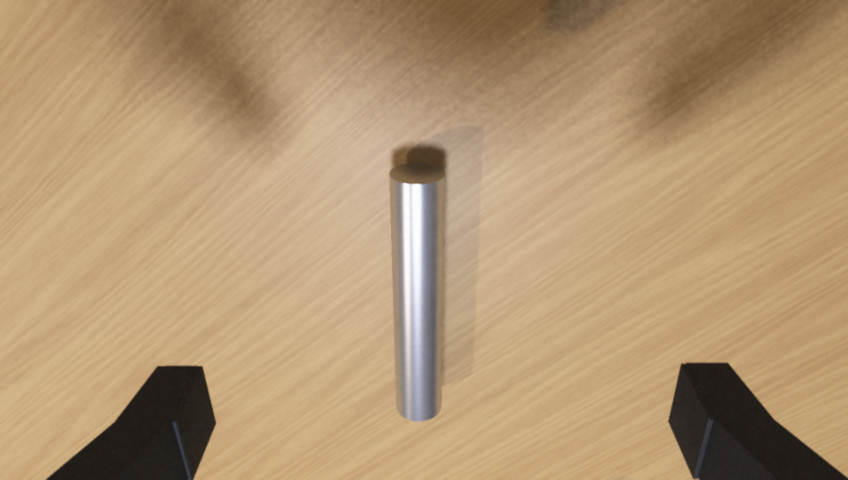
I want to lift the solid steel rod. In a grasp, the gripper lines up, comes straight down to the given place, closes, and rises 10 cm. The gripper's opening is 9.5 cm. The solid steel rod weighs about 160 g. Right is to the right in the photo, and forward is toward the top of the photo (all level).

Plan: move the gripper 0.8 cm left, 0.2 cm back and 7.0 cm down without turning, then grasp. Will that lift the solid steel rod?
No.

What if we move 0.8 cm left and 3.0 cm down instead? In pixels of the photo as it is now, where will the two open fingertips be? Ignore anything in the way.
(215, 311) and (602, 308)

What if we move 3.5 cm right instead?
(378, 396) and (846, 394)

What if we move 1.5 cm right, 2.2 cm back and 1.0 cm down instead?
(301, 438) and (706, 436)

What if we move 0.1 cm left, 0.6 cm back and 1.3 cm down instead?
(228, 375) and (648, 372)
